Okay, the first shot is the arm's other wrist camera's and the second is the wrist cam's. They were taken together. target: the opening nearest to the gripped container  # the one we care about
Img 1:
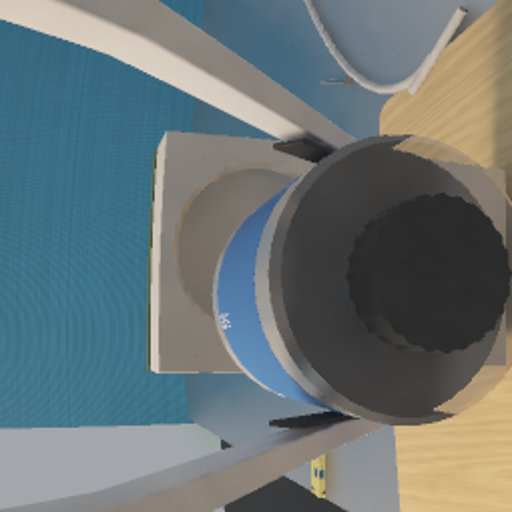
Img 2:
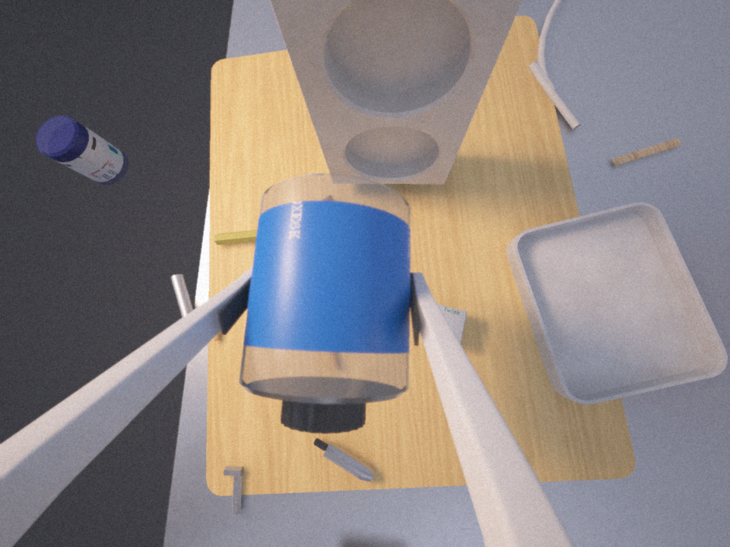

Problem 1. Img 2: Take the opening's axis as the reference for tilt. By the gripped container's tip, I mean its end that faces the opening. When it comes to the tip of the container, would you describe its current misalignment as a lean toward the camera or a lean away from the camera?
Away
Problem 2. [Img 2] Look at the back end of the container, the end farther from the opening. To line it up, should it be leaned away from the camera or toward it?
Away
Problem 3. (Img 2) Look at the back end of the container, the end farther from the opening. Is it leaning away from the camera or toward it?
Toward it
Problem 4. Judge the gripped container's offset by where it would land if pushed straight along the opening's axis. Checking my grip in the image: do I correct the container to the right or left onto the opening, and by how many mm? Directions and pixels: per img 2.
Right, 23.1 mm
